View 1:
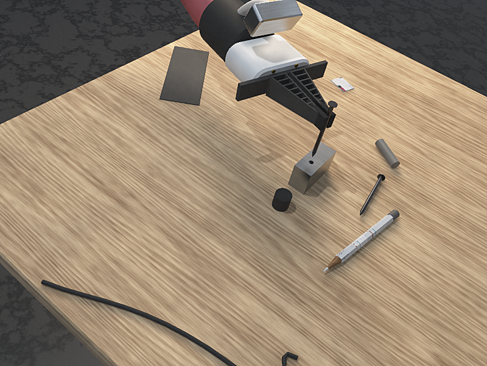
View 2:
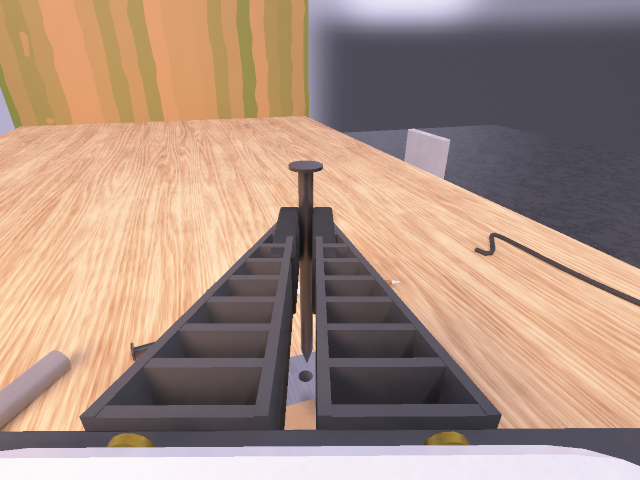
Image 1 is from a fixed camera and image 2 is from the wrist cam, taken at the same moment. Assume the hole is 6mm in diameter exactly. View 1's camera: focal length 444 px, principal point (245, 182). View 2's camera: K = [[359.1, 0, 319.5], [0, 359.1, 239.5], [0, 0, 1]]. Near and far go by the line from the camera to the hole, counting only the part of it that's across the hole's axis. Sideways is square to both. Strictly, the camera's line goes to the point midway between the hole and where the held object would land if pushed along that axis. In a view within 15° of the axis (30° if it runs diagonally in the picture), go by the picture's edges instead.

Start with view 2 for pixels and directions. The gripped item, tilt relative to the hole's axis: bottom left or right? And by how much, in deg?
0°
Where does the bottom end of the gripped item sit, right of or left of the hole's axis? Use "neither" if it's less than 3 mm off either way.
neither
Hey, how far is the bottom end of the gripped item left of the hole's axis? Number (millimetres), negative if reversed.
-1
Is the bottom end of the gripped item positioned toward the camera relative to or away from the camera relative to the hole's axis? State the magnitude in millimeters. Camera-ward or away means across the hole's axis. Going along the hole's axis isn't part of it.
Toward, 1 mm
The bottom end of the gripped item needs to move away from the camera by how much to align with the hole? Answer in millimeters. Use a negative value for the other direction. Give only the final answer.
1
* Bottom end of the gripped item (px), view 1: (312, 156)
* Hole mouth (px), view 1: (311, 162)
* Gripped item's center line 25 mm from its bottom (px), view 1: (318, 141)
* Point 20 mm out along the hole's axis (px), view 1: (315, 150)
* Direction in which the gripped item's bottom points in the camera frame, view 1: [-0.16, 0.66, 0.73]
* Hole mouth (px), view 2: (305, 376)
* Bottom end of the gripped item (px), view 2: (306, 362)
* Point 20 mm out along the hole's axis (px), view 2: (305, 338)
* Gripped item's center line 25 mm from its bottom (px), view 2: (306, 311)
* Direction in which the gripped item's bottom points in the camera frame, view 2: [-0.01, 0.89, 0.45]
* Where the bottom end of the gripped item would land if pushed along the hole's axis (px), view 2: (307, 377)
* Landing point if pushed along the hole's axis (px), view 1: (310, 161)
